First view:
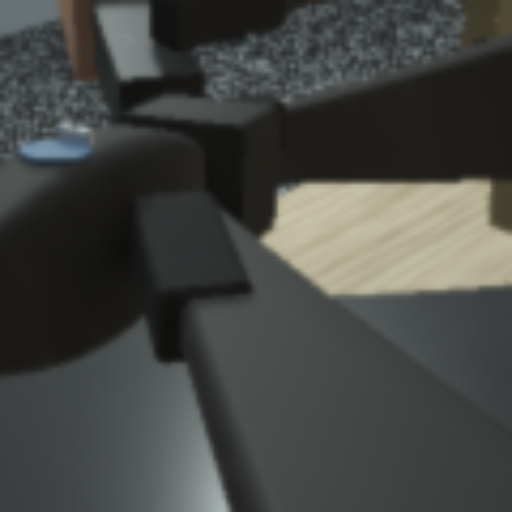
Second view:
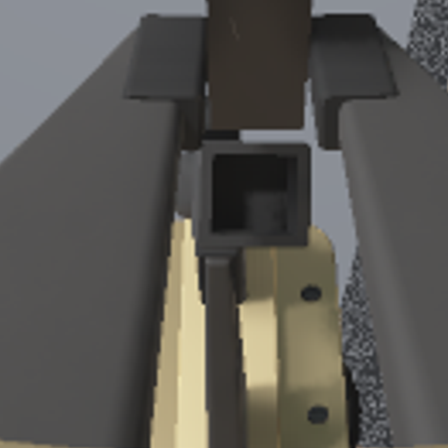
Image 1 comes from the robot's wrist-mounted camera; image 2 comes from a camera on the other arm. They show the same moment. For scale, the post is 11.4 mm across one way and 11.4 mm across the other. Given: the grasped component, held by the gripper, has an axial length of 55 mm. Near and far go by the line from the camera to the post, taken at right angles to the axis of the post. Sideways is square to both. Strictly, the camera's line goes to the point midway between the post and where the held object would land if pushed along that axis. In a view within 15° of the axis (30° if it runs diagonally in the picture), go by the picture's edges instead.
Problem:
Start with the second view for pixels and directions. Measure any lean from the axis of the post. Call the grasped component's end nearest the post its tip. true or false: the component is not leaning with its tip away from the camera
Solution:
true
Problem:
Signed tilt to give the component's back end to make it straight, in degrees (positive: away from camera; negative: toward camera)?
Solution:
-34°
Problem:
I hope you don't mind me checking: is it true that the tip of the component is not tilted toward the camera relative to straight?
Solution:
No
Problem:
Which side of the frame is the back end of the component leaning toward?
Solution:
Left
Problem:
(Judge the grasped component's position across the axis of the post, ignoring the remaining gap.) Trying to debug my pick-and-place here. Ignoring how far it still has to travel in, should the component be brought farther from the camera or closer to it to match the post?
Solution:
Farther
